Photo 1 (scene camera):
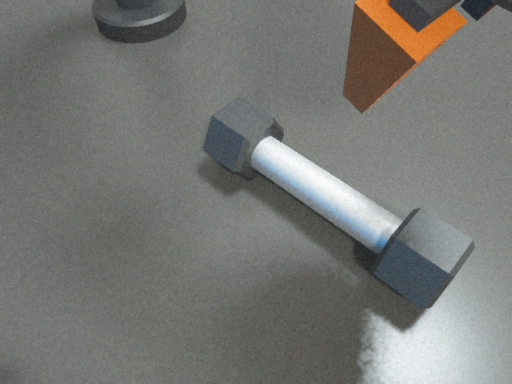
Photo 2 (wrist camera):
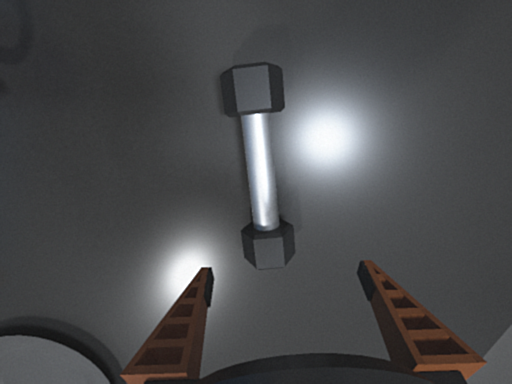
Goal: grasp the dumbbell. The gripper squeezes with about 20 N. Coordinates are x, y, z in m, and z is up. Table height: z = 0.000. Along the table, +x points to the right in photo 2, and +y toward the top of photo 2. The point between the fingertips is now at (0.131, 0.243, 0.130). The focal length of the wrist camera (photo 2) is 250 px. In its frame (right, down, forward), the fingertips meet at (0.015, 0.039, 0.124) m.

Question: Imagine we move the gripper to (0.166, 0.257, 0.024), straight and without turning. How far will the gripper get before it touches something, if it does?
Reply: About 0.102 m

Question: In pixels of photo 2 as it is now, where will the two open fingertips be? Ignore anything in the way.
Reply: (272, 189) and (354, 185)

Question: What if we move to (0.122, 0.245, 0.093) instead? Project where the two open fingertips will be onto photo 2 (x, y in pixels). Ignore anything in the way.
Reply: (209, 235) and (321, 230)

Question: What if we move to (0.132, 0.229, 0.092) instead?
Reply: (226, 256) and (335, 251)
